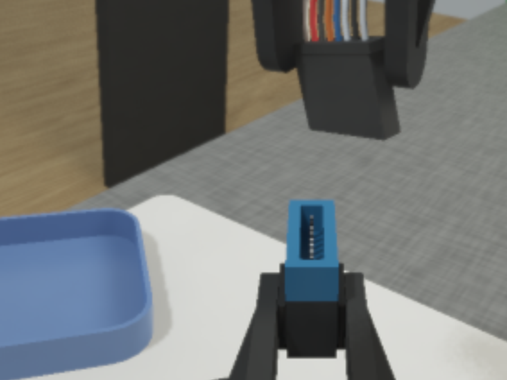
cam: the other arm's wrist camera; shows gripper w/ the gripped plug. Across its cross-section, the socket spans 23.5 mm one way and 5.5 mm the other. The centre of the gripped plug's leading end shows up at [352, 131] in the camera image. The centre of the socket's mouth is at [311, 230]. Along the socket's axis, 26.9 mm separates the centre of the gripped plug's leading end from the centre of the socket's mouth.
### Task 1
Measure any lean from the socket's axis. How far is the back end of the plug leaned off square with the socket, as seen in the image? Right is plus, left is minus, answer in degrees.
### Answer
-12°

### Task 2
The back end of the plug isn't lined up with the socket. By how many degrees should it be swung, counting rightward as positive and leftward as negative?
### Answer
+12°

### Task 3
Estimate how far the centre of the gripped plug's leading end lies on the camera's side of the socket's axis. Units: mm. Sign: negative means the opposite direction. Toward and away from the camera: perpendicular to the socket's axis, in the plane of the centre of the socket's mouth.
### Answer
5.9

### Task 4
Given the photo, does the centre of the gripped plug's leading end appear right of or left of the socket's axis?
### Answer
Right

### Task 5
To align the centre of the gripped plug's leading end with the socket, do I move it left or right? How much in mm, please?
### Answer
8.6 mm left

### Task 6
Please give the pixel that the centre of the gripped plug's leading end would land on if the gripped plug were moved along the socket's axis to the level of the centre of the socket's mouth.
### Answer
[349, 245]

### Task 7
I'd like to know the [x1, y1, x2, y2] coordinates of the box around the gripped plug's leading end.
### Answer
[308, 123, 402, 141]

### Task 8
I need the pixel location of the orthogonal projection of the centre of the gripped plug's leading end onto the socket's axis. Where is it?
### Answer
[311, 120]

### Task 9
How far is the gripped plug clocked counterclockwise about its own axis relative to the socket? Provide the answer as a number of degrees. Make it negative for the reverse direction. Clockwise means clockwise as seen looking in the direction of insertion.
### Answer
40

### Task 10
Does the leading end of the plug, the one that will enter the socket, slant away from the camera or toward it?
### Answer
toward

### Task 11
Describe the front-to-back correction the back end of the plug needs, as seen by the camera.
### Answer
Leaning toward the camera

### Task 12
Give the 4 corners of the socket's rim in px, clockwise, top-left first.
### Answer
[300, 205], [323, 205], [324, 259], [298, 259]

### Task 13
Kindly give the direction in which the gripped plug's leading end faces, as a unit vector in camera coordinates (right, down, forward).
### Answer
[0.20, 0.95, 0.26]

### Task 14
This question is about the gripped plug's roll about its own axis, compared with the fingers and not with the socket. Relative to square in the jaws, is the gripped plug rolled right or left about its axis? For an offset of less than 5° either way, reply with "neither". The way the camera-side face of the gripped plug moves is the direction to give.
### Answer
Left

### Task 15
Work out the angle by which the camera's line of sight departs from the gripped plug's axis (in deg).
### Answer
74
